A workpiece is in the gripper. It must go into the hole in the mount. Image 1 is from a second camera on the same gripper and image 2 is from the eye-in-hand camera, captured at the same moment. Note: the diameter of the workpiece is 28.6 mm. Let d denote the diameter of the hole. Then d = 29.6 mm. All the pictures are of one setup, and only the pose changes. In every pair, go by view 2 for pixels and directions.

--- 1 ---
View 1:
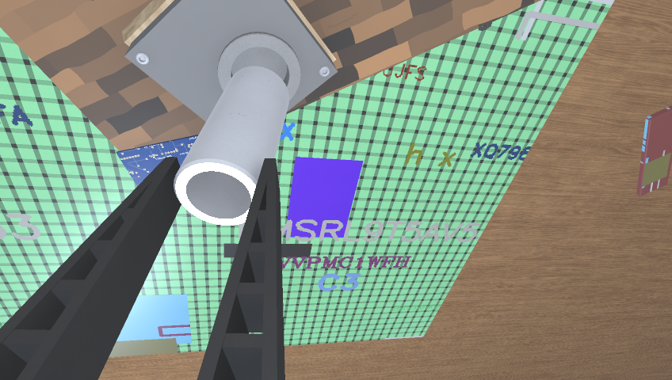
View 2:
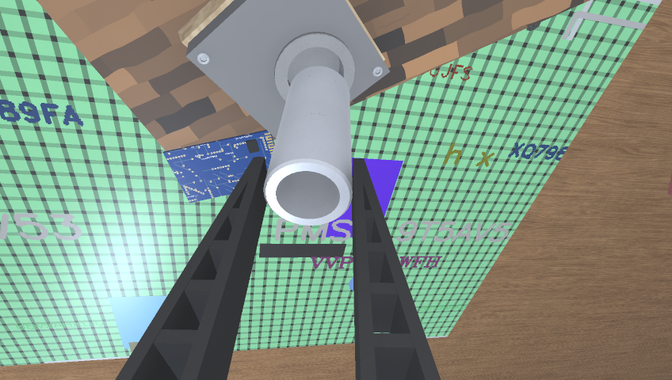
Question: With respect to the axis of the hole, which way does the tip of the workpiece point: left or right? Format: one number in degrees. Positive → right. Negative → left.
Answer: +12
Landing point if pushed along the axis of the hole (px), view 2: [311, 76]

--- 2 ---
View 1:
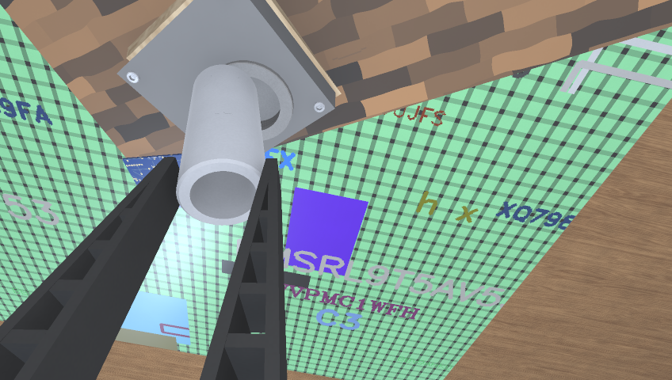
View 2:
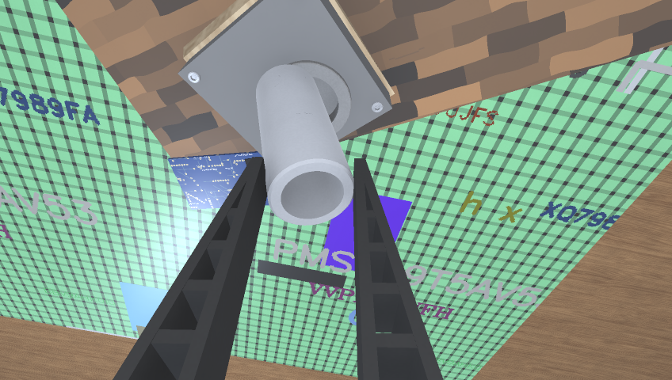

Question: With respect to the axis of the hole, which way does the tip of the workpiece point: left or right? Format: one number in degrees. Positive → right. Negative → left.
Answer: -13

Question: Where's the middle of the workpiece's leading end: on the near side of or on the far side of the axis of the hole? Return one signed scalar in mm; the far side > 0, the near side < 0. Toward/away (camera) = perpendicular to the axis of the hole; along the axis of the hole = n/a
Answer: -5
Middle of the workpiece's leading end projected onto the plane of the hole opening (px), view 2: [288, 91]

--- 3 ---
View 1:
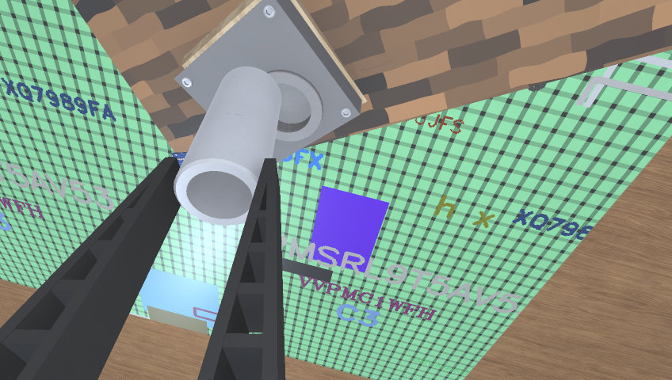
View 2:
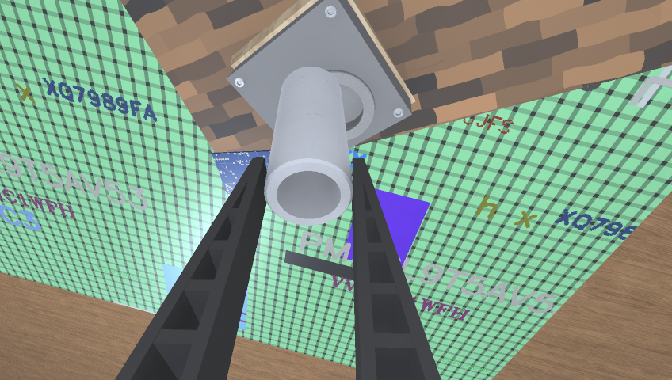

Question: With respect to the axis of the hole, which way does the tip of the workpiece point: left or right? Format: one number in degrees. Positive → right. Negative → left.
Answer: -8

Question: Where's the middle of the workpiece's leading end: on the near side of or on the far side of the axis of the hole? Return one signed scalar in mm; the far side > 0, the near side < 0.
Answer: -15
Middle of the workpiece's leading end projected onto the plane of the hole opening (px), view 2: [318, 76]

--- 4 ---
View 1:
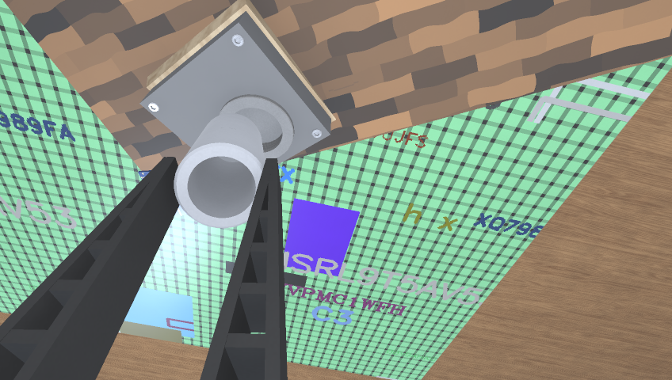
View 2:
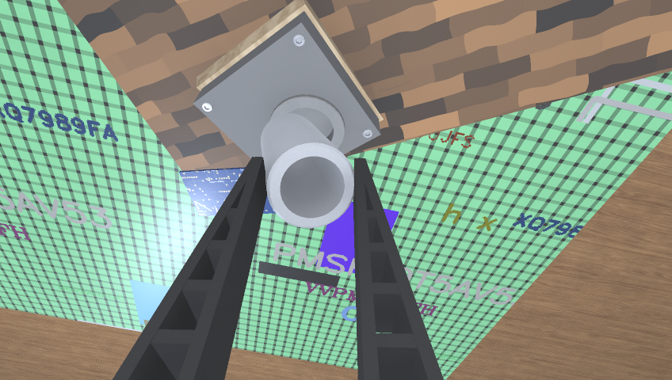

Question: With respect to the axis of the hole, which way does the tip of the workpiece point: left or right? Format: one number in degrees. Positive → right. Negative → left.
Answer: -9

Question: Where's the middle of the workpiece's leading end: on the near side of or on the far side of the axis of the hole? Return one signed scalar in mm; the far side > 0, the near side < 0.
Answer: -6
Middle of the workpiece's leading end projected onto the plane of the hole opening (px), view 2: [294, 119]

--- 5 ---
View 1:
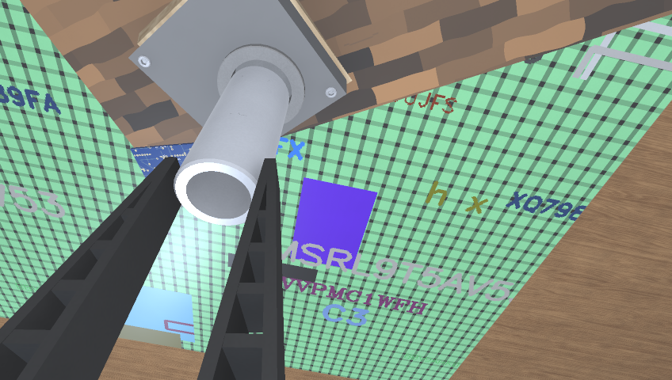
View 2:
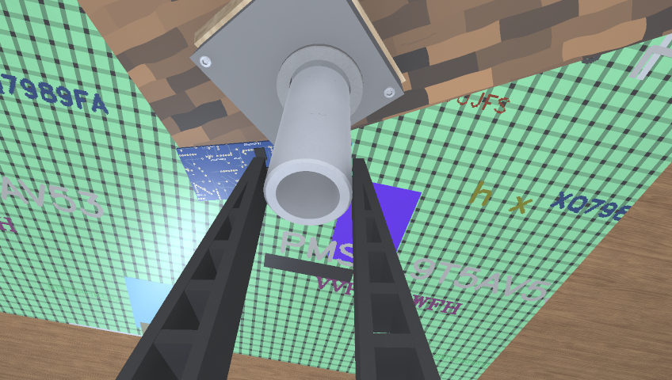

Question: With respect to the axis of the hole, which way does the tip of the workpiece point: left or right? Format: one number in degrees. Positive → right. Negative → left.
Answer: 0

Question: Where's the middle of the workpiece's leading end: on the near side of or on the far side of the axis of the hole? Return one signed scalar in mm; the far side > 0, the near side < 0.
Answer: 0
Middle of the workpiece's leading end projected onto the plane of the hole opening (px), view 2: [320, 90]
